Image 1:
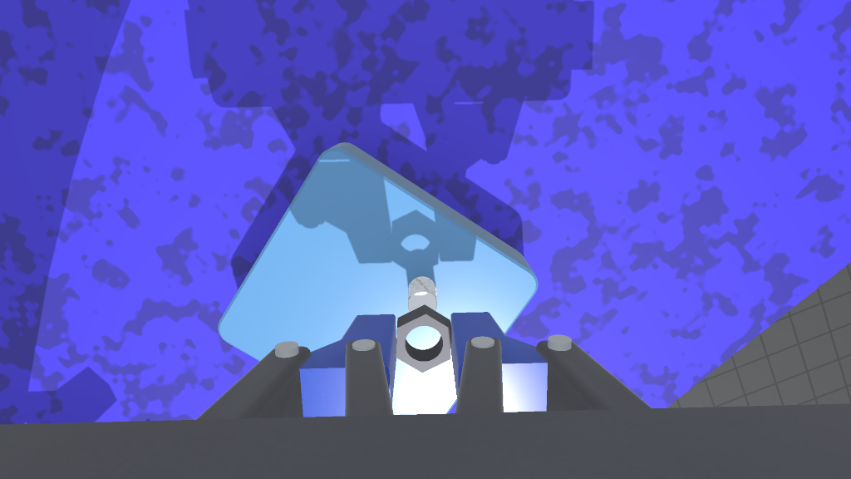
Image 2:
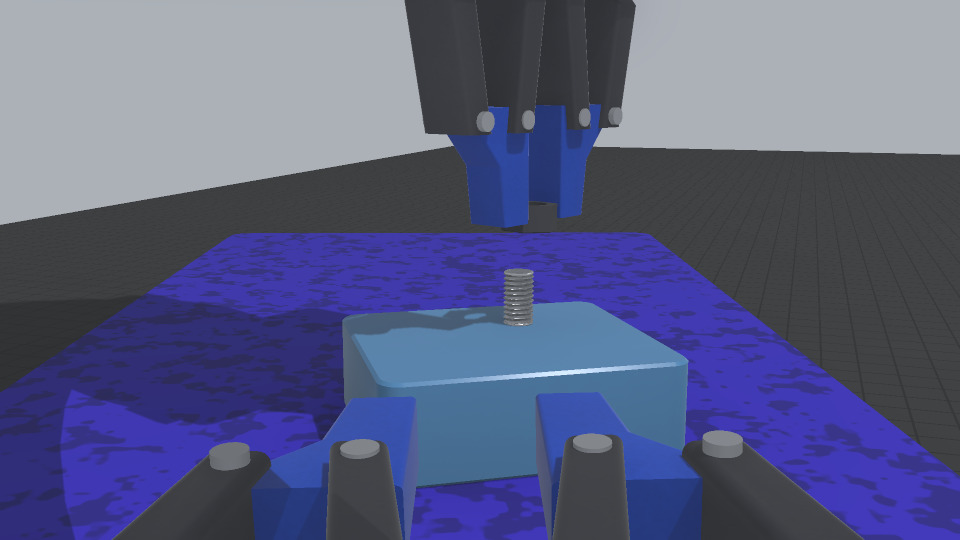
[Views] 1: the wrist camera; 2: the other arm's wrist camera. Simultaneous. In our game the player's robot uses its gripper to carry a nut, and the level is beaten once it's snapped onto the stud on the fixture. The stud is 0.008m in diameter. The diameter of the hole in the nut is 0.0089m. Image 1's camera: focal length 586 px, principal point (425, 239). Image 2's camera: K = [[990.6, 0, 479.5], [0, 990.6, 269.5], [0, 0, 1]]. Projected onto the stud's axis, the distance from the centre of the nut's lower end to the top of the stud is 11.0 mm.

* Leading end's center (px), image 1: (423, 332)
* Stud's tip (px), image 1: (422, 305)
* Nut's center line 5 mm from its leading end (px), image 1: (423, 340)
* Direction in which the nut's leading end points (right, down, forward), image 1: [-0.04, -0.23, 0.97]
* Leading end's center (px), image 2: (528, 230)
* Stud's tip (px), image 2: (518, 271)
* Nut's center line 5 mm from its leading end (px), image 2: (529, 210)
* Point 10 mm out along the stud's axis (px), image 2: (519, 232)
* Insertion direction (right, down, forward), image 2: [0.00, 0.98, 0.19]
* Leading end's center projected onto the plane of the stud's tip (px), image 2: (528, 272)
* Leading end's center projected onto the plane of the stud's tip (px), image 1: (422, 316)
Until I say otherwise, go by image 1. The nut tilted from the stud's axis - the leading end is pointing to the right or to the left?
Left
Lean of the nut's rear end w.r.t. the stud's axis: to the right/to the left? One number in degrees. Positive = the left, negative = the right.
-2
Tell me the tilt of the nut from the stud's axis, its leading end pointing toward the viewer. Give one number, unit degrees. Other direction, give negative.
0
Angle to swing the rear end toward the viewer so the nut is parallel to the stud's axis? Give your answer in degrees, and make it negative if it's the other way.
0
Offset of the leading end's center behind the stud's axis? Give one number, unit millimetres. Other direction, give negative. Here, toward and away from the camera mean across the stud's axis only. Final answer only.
3.2
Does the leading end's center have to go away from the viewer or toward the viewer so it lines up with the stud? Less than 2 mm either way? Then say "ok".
Toward
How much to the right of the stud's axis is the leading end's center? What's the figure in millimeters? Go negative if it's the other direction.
0.0
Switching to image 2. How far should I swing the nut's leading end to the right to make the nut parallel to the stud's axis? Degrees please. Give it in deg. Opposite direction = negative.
1
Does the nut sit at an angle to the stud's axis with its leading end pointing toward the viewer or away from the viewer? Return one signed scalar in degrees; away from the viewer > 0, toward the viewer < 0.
-1
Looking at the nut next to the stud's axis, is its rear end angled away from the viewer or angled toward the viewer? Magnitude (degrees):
Away, 1 degree
